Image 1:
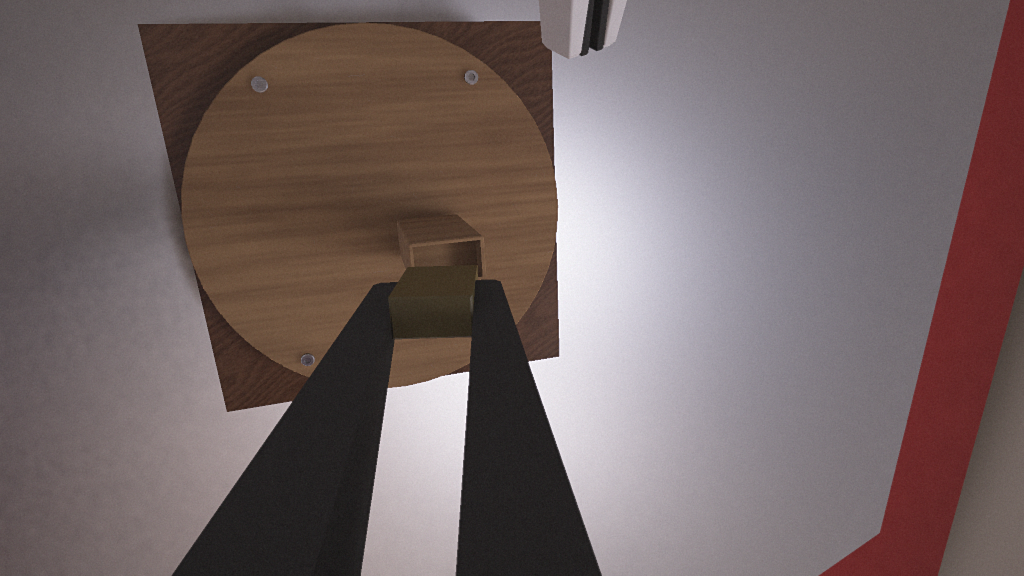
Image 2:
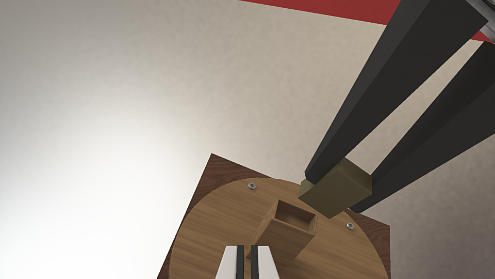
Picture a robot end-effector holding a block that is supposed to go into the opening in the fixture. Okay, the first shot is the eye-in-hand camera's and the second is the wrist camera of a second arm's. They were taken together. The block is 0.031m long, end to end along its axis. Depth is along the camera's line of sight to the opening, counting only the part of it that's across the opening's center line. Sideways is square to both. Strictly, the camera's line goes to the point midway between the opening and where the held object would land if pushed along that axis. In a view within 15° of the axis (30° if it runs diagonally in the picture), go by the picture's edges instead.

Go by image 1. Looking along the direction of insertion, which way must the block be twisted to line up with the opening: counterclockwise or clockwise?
counterclockwise
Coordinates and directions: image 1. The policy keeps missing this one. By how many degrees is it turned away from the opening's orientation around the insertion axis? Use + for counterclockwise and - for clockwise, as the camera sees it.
-2°
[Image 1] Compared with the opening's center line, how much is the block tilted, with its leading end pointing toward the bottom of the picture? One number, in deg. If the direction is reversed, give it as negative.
0
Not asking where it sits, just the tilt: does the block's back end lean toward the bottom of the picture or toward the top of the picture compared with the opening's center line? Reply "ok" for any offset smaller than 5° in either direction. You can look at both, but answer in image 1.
ok
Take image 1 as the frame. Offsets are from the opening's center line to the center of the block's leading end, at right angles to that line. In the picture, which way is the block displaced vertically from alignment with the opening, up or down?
Down
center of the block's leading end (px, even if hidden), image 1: [443, 283]
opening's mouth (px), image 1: [448, 262]
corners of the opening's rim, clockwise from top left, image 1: [412, 247], [480, 239], [482, 276], [416, 284]
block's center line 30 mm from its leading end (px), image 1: [432, 316]
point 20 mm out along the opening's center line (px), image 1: [459, 277]
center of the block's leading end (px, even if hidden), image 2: [314, 200]
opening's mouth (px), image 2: [295, 216]
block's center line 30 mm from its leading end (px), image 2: [354, 174]
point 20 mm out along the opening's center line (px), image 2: [310, 196]
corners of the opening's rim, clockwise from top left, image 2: [278, 199], [315, 214], [313, 233], [274, 218]
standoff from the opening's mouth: 15 mm
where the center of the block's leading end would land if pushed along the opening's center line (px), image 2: [303, 215]
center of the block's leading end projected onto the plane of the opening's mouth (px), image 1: [436, 271]
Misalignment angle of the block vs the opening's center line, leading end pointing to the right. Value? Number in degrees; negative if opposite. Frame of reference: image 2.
-14
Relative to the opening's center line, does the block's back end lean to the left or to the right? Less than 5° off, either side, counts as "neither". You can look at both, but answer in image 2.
right
